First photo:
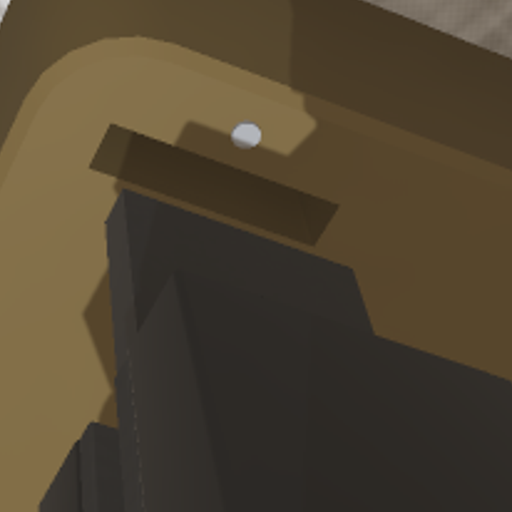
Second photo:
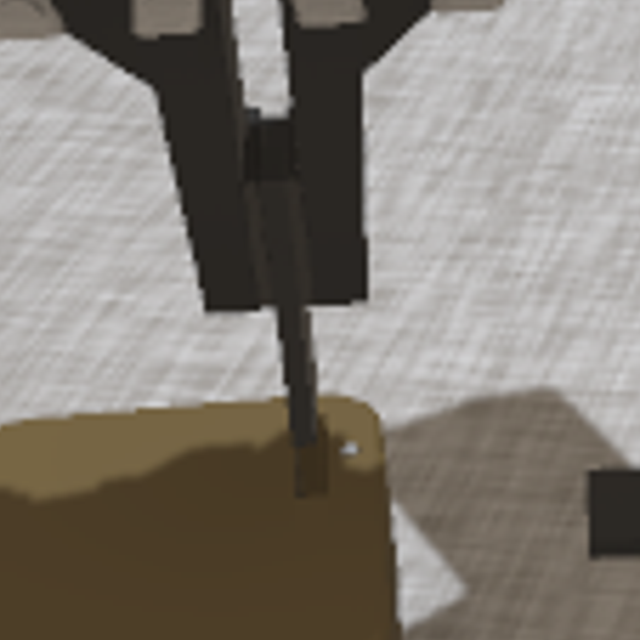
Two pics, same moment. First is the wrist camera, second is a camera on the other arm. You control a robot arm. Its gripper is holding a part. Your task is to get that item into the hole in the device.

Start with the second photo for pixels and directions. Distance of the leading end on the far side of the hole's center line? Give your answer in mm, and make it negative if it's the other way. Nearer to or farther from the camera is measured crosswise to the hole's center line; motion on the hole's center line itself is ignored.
-0.2
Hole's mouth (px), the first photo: [215, 186]
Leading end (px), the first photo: [229, 243]
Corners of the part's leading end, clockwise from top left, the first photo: [122, 186], [351, 266], [330, 298], [104, 220]
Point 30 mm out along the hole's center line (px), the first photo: [279, 492]
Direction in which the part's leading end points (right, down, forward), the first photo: [0.00, -0.54, 0.84]
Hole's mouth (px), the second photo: [310, 455]
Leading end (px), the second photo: [305, 408]
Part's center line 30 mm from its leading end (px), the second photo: [278, 192]
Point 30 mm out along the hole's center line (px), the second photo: [284, 244]
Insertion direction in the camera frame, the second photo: [-0.02, 0.85, 0.53]
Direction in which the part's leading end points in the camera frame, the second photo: [-0.02, 0.85, 0.53]
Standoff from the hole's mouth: 7.0 mm
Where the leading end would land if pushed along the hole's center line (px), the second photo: [310, 456]
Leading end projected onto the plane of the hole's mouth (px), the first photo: [217, 187]
